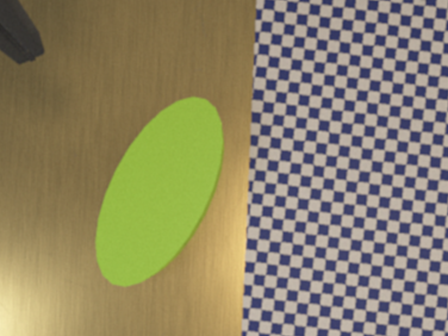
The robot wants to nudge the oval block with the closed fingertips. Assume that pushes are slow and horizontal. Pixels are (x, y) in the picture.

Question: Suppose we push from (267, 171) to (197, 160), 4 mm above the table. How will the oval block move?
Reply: It slides, and turns counterclockwise by about 20° (seen from above).
